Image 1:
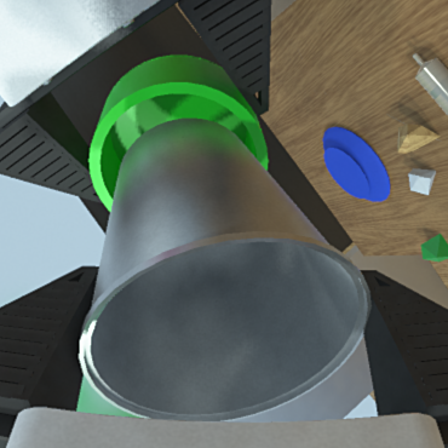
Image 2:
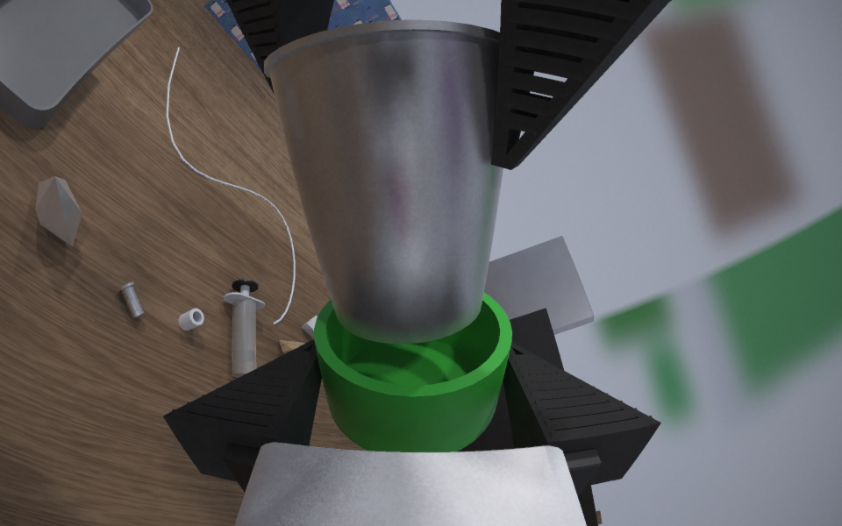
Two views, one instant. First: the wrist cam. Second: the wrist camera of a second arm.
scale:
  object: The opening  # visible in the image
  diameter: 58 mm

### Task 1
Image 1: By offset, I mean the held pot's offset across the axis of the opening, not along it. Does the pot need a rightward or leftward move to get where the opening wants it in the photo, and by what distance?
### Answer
Leftward, 2.5 mm
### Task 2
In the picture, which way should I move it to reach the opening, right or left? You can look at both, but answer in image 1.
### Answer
left
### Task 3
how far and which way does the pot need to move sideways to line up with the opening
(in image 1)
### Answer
2.5 mm left
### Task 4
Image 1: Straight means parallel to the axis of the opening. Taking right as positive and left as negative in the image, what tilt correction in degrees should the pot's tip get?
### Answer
7°
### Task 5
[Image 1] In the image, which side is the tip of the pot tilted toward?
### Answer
Left
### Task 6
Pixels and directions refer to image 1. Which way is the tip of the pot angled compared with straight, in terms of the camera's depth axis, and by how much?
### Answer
Toward the camera, 3°
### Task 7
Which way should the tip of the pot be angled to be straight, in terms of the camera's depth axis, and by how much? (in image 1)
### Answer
Away from the camera, 3°
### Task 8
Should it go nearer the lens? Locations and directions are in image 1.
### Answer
Yes
